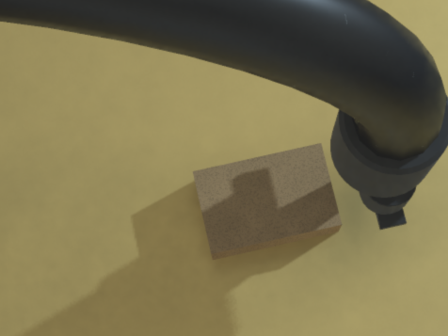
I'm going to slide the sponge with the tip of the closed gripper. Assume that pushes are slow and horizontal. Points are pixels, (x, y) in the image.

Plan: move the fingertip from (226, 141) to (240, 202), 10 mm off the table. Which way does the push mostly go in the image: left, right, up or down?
down

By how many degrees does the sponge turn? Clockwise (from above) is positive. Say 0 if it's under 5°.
-22
